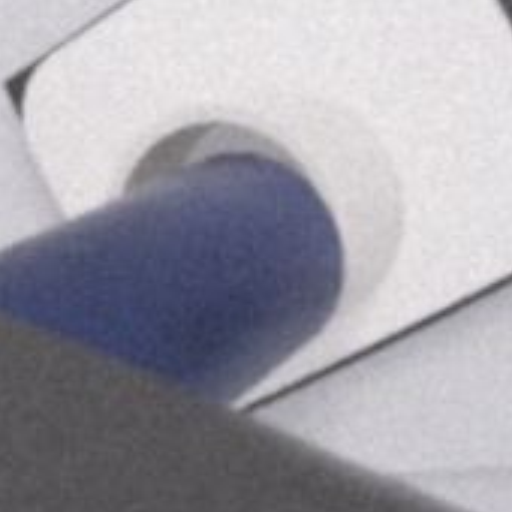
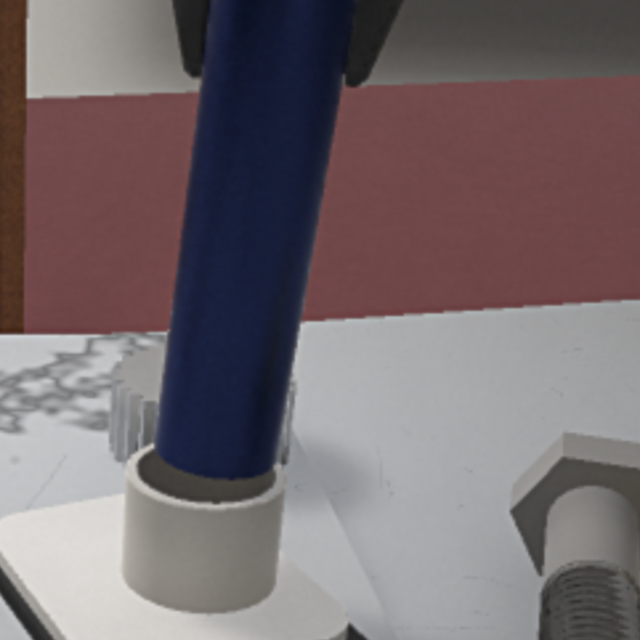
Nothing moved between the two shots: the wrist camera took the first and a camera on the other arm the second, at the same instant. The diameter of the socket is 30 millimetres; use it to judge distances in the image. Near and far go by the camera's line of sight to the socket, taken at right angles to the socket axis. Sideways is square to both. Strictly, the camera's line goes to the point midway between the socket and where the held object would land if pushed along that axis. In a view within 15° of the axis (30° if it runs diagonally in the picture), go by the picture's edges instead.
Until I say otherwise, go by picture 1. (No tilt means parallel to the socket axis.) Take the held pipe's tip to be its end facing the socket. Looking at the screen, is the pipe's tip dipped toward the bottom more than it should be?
No

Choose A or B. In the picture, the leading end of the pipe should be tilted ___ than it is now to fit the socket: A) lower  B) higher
A

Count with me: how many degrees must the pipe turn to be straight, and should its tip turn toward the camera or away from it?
2.1 degrees, away from the camera.

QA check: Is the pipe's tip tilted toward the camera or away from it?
The tip is tilted 2.1° toward the camera.

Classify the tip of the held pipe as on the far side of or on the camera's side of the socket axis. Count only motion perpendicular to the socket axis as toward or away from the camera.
camera's side
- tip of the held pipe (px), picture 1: [244, 258]
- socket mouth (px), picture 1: [219, 238]
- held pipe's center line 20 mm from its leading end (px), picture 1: [176, 300]
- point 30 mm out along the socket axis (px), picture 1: [111, 283]
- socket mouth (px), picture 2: [205, 471]
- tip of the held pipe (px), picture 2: [215, 450]
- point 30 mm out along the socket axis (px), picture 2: [215, 340]
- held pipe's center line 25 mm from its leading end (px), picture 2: [231, 344]
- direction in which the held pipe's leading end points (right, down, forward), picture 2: [-0.07, 0.88, 0.46]
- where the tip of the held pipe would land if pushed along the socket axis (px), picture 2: [214, 462]
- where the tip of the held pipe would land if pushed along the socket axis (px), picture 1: [253, 254]

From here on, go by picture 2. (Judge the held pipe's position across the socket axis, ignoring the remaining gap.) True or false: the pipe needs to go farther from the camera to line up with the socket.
False

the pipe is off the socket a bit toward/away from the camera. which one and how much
away, 4.7 mm
